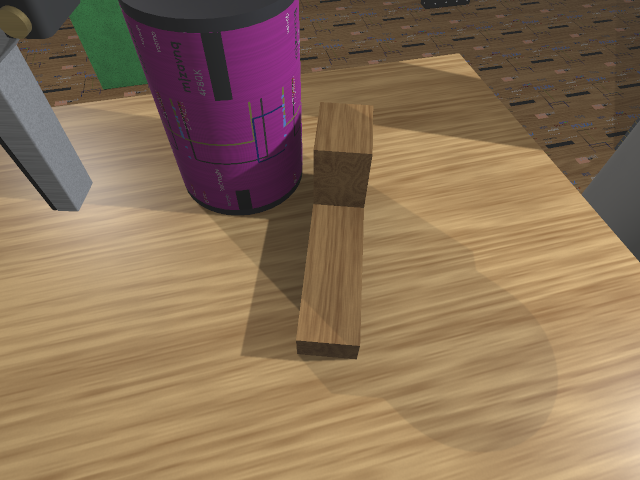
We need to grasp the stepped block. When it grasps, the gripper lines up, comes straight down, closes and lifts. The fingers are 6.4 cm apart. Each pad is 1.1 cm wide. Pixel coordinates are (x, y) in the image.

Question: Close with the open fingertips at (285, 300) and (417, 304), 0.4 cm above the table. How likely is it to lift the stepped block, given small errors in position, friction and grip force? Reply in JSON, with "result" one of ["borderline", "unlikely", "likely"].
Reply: {"result": "likely"}

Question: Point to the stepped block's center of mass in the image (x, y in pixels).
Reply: (338, 206)
